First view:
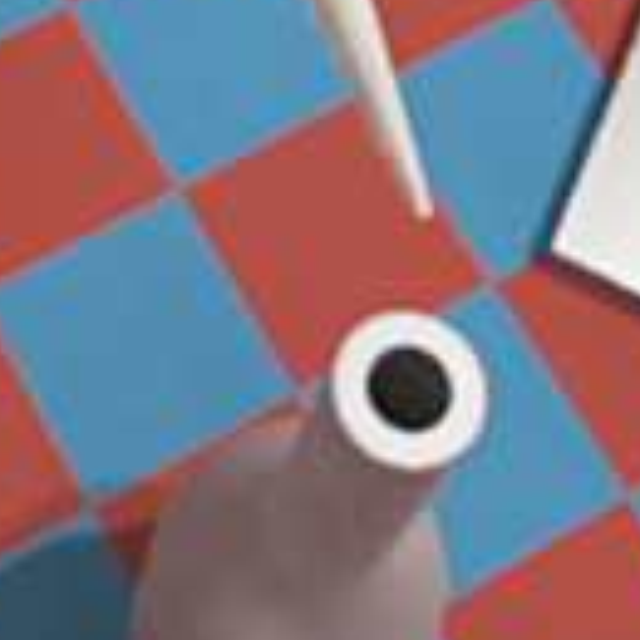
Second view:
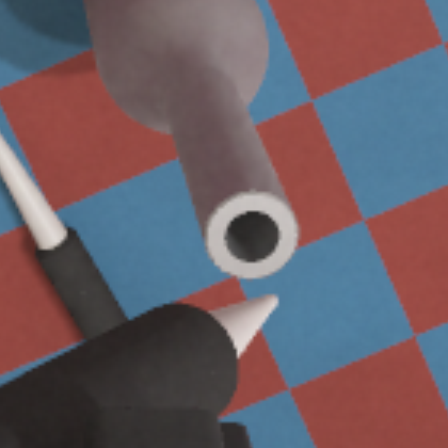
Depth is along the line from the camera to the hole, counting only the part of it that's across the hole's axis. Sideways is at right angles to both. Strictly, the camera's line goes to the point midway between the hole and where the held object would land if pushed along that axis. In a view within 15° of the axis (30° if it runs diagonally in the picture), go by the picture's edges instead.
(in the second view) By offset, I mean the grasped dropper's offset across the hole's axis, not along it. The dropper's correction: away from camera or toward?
Away from the camera.

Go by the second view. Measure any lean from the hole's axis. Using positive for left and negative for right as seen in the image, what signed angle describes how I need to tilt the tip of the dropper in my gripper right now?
11°

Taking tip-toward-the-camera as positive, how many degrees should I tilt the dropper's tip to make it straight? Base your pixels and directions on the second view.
27 degrees
